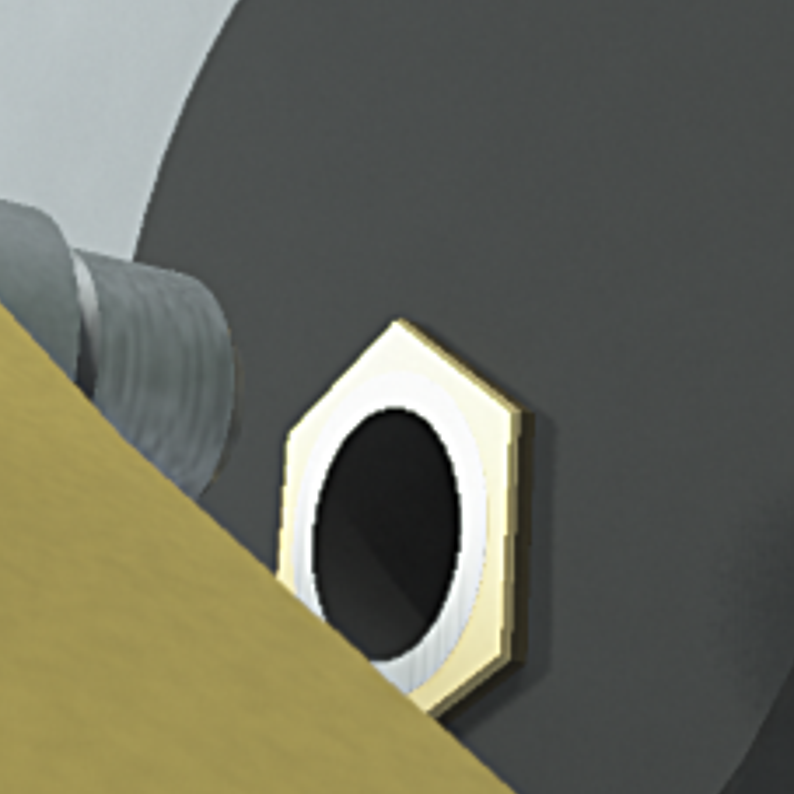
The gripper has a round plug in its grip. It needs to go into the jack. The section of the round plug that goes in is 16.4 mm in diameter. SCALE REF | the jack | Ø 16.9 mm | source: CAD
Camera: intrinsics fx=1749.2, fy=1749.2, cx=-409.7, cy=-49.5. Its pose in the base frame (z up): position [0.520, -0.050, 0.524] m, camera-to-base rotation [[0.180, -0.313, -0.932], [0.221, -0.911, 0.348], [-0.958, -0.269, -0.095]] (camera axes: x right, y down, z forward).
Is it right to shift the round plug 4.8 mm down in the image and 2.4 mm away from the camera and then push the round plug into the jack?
No. Tilt the round plug's tail end 4° away from the camera, pivoting on its tip. Then make that move, and slide it straight in.
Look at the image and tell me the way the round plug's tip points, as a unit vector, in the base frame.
[-0.07, 0.04, -1.00]
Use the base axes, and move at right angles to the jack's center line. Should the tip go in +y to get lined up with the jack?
No
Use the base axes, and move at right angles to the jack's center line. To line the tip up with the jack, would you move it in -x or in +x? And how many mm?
3.2 mm -x
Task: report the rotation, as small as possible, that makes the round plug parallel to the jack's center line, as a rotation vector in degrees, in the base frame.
[-2, -4, 0]
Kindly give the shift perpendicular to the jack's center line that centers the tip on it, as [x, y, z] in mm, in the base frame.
[-3.2, -4.3, 0.0]
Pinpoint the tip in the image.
(193, 405)
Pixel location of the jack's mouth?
(382, 531)
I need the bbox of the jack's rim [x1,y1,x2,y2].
[311, 405, 463, 662]
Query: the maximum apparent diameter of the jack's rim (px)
258
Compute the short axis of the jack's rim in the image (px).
150
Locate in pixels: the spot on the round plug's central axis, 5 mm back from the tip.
(125, 389)
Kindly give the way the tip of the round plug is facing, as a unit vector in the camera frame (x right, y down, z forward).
[0.95, 0.25, 0.17]
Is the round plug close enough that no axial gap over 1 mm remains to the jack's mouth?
No
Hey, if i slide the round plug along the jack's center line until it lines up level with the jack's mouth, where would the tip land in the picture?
(416, 463)
